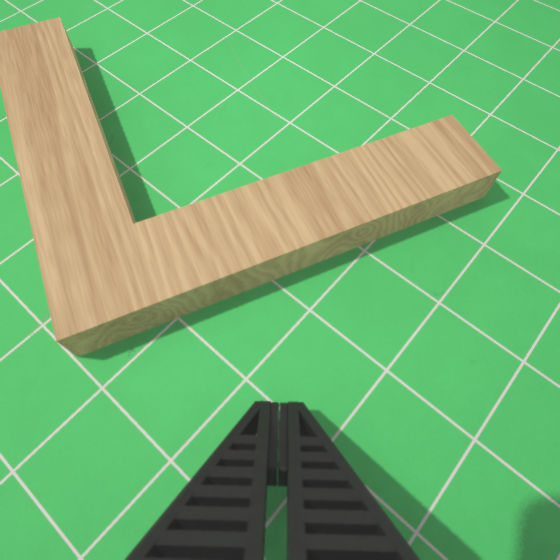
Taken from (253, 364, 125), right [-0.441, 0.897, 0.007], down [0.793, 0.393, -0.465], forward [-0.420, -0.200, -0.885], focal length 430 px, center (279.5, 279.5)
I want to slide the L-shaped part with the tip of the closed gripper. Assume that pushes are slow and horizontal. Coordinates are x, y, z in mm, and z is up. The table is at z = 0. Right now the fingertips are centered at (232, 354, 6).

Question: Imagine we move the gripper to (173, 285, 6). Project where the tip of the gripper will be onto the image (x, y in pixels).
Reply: (179, 173)

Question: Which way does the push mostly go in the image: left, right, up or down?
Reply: up

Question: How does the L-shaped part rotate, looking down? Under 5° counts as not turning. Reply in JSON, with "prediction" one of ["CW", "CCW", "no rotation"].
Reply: {"prediction": "no rotation"}
